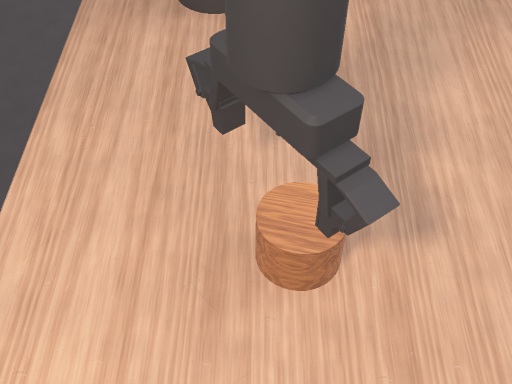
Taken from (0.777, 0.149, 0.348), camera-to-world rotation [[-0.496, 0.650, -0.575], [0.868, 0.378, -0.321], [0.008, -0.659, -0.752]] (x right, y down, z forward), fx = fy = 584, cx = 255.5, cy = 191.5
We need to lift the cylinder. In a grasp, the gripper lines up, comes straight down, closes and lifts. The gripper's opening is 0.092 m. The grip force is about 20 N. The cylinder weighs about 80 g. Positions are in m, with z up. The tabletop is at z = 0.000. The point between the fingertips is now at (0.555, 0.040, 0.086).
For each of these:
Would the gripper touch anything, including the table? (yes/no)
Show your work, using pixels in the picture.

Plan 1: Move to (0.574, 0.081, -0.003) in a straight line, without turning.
Path of the gripper's tip: (277, 170) to (311, 298)
Height above the table: 0.086 m to -0.003 m
After 0.061 m, a finger hits the cylinder at (268, 192).
Answer: yes
